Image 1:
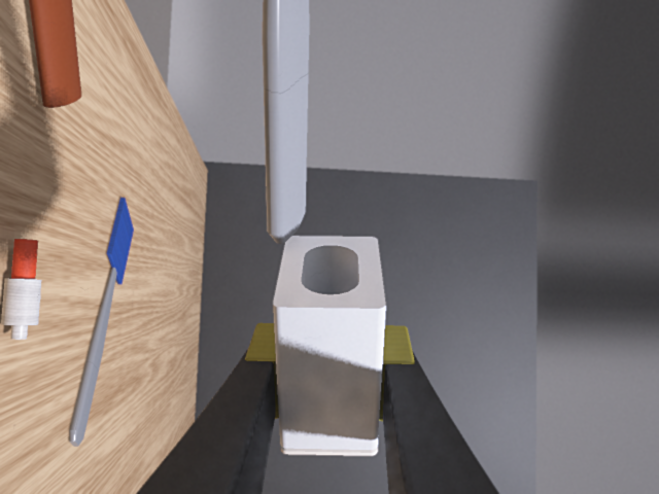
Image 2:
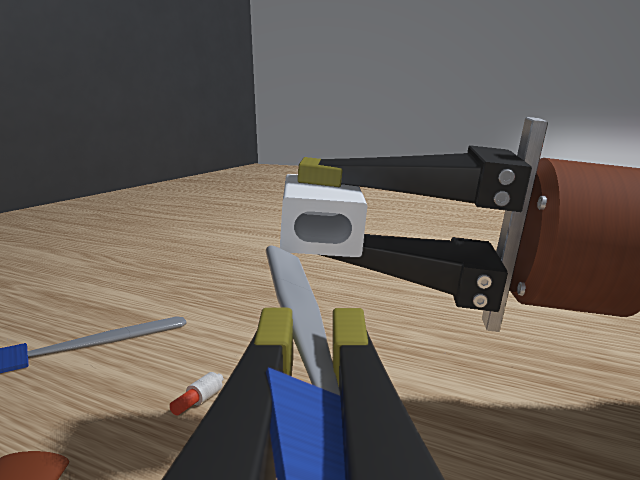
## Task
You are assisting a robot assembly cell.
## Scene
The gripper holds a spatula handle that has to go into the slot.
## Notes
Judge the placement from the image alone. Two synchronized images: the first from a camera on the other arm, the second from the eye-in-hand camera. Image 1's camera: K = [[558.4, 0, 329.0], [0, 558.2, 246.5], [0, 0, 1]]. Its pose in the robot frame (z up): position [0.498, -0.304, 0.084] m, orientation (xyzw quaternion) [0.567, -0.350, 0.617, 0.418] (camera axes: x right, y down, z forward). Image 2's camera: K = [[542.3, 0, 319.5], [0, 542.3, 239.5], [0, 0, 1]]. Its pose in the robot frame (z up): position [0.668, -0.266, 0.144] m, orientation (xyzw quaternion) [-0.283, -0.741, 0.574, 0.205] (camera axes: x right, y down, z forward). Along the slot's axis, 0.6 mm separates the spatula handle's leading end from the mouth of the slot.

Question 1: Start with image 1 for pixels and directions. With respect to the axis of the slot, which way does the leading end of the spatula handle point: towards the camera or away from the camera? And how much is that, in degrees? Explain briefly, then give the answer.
If it were straight, the spatula handle would be seen about 64° from end-on
It's seen about 56° from end-on
Its tail end leans 64 - 56 = 8° towards the camera, so its leading end points away from the camera
Answer: away, 8°

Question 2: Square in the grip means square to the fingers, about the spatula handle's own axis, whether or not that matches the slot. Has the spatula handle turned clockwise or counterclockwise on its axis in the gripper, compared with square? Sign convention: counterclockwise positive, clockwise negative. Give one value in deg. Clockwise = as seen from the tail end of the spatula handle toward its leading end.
-29

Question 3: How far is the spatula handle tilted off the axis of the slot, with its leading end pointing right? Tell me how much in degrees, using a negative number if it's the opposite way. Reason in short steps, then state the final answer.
Leading end at (286, 234)
30 mm back along its center line: (286, 111)
If it were straight, that would be at (282, 105)
The difference has a component of 4.9 px right
At about 4.87 px/mm, that's 4.9 / 4.87 = 1.0 mm
Its tail end leans asin(1.0 / 30) = 2° that way, so its leading end points left
Answer: -2

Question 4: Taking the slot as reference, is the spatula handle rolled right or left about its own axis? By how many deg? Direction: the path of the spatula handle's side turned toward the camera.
left, 25°

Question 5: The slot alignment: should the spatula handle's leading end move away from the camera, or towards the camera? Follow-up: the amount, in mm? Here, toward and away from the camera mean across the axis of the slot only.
towards, 15.2 mm
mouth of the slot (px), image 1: (330, 268)
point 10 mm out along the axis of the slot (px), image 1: (330, 224)
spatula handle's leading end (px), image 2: (281, 252)
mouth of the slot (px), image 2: (323, 227)
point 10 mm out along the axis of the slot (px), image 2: (324, 236)
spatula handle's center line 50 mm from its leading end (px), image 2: (300, 309)
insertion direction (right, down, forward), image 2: [-0.03, -0.34, 0.94]
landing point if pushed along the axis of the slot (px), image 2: (281, 251)
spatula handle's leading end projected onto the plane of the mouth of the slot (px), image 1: (286, 237)

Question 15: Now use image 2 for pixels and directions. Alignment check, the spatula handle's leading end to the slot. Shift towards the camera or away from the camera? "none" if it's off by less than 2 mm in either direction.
towards

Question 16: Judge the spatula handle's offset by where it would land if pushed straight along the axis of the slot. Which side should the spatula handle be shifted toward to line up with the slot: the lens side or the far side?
the lens side

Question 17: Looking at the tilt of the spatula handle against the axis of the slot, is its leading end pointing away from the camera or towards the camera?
away

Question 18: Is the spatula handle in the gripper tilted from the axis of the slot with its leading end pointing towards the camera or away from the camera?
away

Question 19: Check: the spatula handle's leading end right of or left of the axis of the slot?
left

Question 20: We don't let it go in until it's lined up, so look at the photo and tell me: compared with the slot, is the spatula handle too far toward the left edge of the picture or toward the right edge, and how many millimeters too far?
Toward the left edge, 15.2 mm
